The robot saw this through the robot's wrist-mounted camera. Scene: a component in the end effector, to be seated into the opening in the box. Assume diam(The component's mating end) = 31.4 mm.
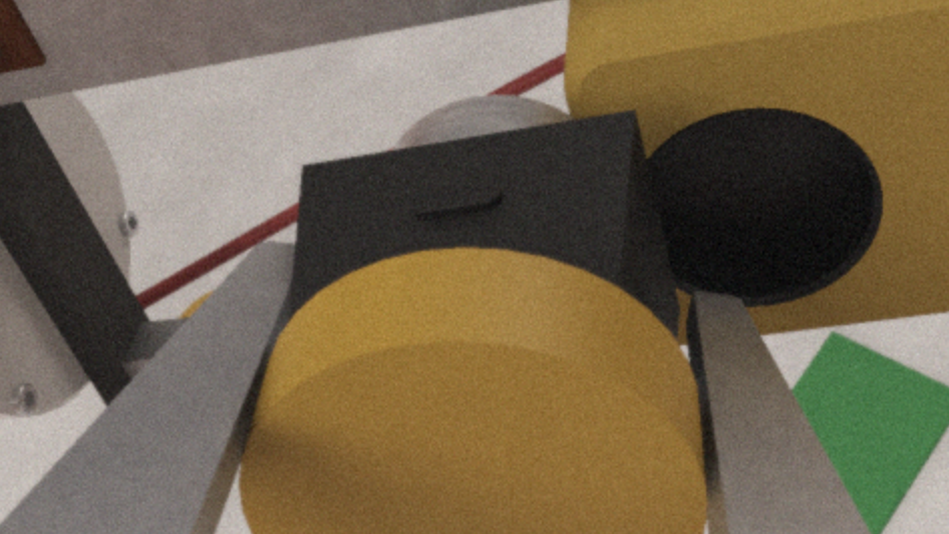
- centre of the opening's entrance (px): (754, 212)
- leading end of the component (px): (502, 188)
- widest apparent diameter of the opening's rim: 240 px
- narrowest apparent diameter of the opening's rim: 185 px
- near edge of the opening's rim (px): (760, 114)
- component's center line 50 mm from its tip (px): (474, 491)
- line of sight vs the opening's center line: 39°
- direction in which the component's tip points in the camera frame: [0.04, -0.58, 0.82]
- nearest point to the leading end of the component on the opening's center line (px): (755, 220)
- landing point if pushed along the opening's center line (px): (503, 181)
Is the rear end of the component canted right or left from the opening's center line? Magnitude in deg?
right, 1°
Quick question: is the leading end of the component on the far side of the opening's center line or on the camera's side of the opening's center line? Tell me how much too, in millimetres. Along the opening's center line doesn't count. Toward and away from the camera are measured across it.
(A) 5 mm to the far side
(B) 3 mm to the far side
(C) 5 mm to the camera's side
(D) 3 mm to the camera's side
C
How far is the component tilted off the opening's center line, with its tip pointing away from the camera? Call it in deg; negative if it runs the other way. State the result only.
-1
